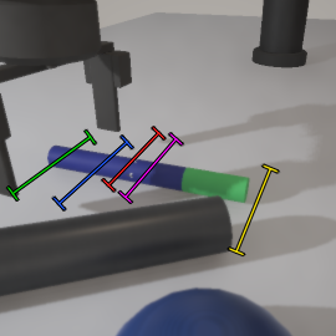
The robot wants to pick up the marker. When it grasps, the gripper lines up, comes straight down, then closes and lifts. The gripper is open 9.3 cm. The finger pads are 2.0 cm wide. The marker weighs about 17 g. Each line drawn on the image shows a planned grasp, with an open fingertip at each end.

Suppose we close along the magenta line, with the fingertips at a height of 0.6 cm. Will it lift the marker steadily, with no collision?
Yes
